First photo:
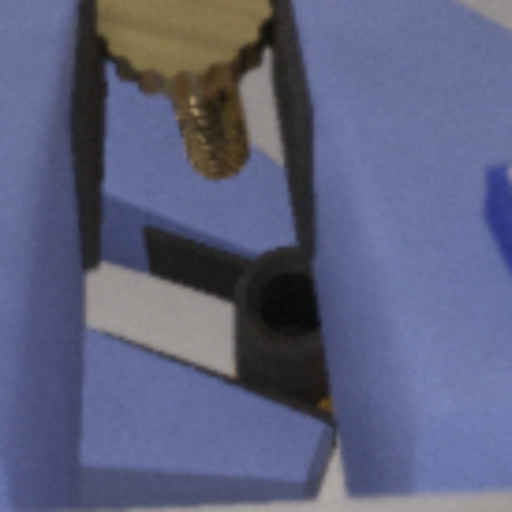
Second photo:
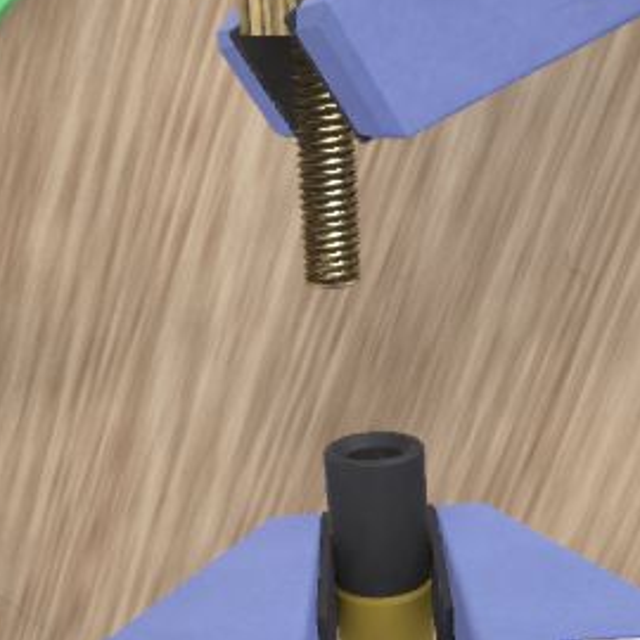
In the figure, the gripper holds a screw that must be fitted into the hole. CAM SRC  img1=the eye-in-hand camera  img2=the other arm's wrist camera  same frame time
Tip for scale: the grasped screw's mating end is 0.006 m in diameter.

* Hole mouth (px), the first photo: (293, 299)
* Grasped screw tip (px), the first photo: (219, 152)
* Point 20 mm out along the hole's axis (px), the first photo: (300, 214)
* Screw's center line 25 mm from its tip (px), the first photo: (184, 6)
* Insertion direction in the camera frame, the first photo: [0.04, 0.55, 0.83]
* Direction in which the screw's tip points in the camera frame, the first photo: [0.13, 0.55, 0.82]
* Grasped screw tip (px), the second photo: (332, 281)
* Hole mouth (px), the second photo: (373, 446)
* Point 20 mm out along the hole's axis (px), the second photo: (361, 272)
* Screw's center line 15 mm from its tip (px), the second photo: (325, 122)
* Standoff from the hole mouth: 21 mm
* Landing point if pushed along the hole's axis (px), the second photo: (348, 473)
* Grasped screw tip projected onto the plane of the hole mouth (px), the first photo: (221, 245)
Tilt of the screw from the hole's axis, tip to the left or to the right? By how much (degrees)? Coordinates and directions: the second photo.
Left, 2 degrees
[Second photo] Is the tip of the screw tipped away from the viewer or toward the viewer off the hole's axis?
Away
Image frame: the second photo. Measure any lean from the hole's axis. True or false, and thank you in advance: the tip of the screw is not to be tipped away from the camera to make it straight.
True
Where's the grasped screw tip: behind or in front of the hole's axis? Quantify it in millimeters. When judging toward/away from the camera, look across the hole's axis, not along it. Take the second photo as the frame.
In front, 9 mm
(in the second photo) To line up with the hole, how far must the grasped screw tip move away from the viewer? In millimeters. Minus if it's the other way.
+9
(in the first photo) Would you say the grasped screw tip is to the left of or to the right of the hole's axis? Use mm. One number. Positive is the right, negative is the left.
-7
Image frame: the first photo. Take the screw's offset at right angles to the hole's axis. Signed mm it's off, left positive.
7 mm
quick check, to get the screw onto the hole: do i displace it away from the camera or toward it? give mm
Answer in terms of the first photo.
toward the camera, 6 mm
